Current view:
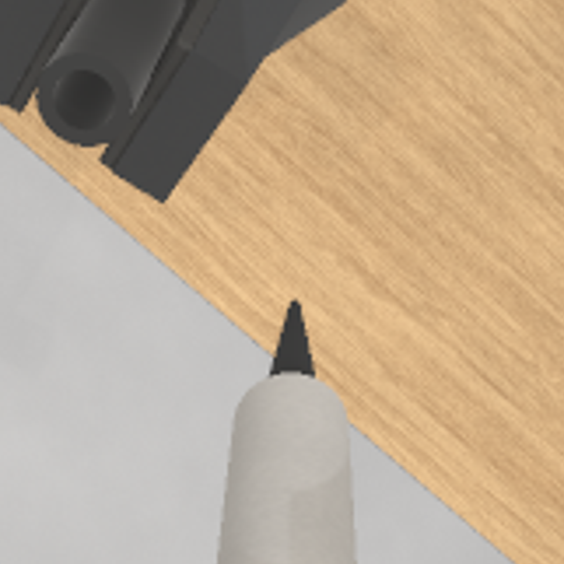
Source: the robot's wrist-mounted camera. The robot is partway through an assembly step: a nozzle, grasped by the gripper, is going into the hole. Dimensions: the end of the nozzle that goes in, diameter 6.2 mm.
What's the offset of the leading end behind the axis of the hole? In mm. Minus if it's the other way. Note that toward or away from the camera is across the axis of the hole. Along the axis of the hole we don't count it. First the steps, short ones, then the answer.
Leading end at (294, 305), hole at (84, 100)
Gap along the axis ≈ 1.2 mm
Pushed straight in, it lands at (295, 300)
Its miss has a component of 116.1 px away from the viewer
Scale that way ≈ 8.63 px/mm
Offset = 116.1 / 8.63 = 13.5 mm
So: 13.5
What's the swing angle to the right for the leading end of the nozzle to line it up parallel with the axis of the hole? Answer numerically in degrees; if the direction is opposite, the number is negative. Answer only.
1
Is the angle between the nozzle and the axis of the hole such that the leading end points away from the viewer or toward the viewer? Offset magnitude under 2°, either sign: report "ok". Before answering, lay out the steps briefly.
If it were straight, the nozzle would be seen about 26° from end-on
It's seen about 16° from end-on
Its back end leans 26 - 16 = 10° toward the viewer, so its leading end points away from the viewer
So: Away
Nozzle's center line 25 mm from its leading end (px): (292, 376)
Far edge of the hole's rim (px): (75, 128)
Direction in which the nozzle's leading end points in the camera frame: [0.00, -0.33, 0.94]
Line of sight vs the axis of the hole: 22°
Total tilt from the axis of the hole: 10°
